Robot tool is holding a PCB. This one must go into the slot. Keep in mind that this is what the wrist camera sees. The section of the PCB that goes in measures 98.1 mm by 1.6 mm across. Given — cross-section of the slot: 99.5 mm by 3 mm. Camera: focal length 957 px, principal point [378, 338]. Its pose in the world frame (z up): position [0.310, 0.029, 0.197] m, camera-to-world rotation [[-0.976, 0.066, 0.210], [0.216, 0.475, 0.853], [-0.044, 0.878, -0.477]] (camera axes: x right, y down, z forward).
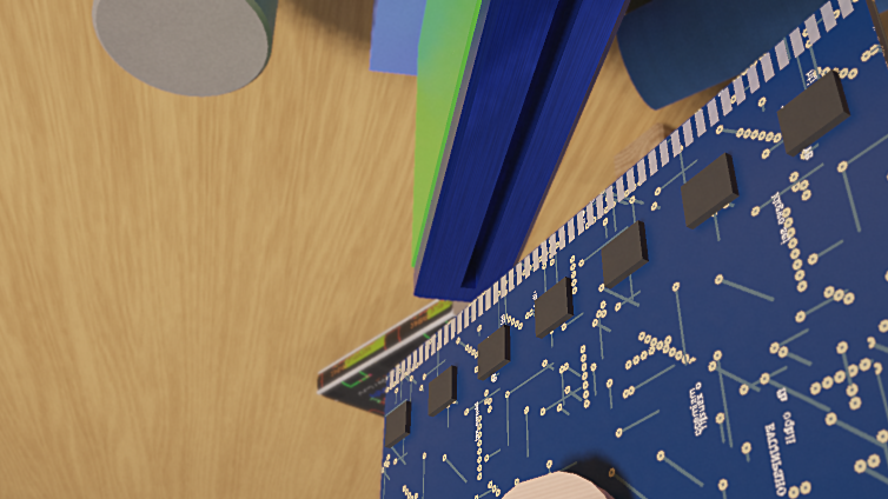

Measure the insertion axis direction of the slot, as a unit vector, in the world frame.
[0.00, 0.00, -1.00]
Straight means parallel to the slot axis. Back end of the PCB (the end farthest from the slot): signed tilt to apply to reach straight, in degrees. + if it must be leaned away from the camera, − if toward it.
3°
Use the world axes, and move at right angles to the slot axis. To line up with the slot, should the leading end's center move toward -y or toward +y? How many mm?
-y, 6 mm
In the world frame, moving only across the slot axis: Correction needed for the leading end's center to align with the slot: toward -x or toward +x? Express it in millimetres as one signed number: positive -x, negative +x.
-3
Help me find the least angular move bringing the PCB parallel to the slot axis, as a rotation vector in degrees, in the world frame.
[-3, 0, 0]
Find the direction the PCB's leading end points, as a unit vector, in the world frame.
[0.00, 0.06, -1.00]
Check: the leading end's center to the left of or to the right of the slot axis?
Right
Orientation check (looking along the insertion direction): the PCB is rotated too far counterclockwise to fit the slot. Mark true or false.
False
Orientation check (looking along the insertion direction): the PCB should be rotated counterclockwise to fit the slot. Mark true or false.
True
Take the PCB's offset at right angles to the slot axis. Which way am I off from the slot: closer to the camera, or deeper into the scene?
Deeper into the scene.
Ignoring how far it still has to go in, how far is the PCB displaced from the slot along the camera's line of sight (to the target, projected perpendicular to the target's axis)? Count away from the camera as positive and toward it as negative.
+6 mm
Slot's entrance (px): [531, 109]
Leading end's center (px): [561, 231]
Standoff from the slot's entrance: 17 mm
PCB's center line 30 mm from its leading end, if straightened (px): [572, 427]
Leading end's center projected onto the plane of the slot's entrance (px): [555, 136]
